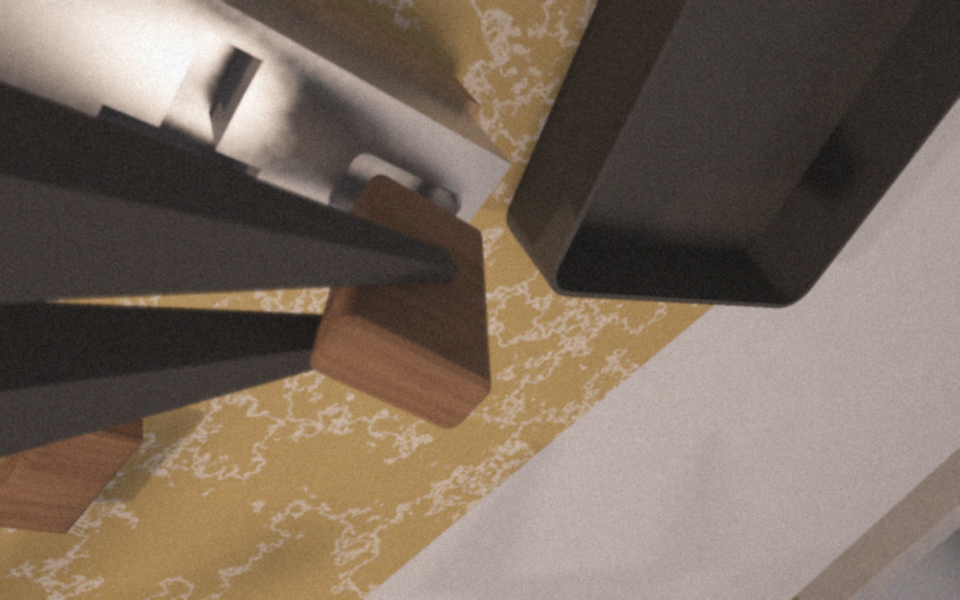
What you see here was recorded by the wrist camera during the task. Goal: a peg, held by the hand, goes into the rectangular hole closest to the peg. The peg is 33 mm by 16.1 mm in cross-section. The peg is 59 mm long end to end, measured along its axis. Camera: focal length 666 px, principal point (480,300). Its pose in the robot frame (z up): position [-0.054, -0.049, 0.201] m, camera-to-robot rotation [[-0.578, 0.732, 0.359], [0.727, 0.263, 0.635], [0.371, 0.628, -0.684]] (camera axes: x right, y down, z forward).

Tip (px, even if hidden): (417,223)
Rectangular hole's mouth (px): (398,202)
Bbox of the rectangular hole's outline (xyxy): [327, 151, 463, 246]
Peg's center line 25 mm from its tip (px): (412,278)
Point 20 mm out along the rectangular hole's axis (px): (421,246)
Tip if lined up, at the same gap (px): (406,218)
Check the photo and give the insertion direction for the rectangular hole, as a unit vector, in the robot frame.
[0.00, 0.00, -1.00]
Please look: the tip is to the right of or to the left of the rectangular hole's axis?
Right
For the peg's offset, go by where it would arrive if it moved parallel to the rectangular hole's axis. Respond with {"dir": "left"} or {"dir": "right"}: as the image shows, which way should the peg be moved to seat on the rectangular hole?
{"dir": "left"}
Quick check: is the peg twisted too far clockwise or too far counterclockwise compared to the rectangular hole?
counterclockwise
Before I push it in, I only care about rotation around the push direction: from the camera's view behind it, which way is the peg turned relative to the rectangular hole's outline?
Counterclockwise
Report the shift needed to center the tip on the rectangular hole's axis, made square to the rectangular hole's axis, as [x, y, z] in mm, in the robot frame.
[-0.1, -3.5, 0.0]
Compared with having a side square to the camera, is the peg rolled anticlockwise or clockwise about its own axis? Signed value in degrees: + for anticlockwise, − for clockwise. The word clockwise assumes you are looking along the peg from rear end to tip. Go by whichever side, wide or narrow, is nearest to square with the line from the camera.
-27
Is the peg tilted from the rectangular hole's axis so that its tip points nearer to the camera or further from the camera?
Further
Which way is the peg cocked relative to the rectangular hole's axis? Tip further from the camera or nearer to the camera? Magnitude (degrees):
13 deg further
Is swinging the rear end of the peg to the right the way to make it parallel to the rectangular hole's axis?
Yes
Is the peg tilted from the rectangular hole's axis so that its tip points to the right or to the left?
Right
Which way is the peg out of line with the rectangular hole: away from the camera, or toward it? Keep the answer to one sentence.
It is out of line away from the camera.
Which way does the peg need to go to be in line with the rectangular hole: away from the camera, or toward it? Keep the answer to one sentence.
It needs to go toward the camera.
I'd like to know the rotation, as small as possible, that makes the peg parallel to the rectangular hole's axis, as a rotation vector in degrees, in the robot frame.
[-20, -8, 0]
